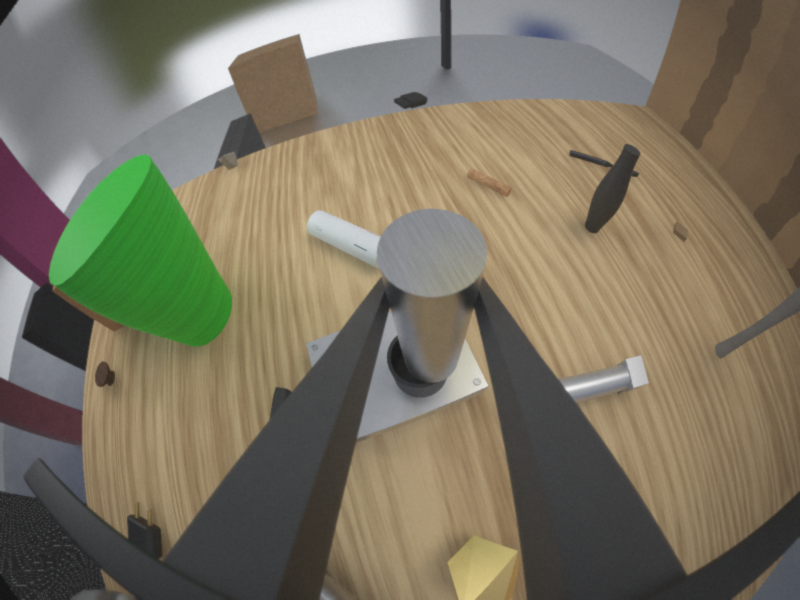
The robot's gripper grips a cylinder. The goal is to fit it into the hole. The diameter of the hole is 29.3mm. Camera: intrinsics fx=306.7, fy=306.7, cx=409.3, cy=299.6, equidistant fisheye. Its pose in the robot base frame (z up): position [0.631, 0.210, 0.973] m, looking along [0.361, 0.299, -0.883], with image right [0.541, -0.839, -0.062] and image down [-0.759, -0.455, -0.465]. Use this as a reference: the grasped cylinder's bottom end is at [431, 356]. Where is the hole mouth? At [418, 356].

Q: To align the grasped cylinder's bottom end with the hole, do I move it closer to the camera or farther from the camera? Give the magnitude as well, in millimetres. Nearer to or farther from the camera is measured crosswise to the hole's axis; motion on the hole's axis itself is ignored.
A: farther, 0.5 mm
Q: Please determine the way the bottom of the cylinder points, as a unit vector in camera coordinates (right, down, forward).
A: [0.06, 0.46, 0.88]
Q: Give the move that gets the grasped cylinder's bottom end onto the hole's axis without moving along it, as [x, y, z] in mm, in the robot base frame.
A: [-3.3, 5.7, 0.0]
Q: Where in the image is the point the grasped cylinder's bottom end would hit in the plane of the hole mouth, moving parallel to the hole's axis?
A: [431, 356]
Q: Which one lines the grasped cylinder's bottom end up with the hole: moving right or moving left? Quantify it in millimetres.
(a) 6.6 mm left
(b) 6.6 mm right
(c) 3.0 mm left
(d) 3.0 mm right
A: a
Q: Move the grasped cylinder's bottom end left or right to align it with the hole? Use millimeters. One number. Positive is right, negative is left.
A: -6.6
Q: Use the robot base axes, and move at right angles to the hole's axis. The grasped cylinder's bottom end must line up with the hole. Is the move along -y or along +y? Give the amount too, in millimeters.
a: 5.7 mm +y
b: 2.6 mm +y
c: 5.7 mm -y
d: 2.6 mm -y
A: a
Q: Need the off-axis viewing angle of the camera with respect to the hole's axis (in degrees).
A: 17°
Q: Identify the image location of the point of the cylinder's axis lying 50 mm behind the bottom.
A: [431, 315]
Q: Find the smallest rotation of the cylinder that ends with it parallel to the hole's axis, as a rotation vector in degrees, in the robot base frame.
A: [0, 0, 0]
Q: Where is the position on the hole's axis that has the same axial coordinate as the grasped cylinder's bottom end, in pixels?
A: [418, 356]
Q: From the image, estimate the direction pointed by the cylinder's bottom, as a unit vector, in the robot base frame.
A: [0.00, 0.00, -1.00]
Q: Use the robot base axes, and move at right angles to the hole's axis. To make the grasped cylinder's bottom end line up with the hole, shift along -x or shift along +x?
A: -x
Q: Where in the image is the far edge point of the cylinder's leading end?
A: [429, 331]
